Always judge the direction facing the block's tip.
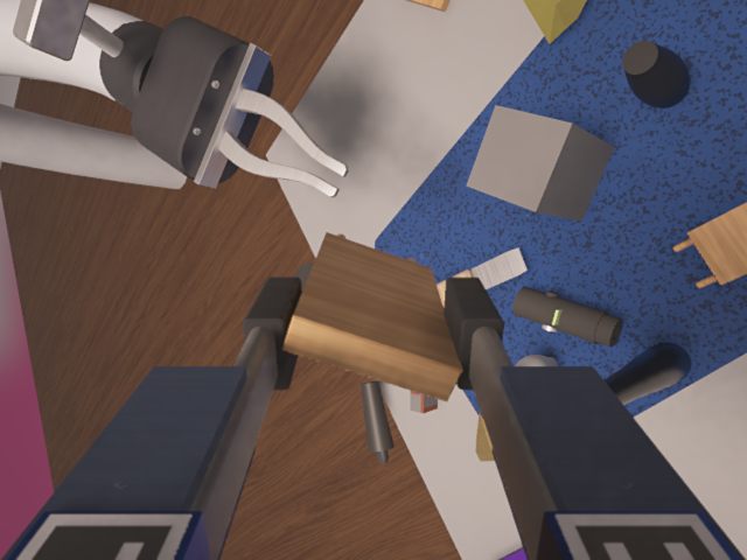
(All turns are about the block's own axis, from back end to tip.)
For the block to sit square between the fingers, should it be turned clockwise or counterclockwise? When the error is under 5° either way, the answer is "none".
clockwise

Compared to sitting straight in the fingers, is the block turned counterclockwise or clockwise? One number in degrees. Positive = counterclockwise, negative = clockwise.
19.7
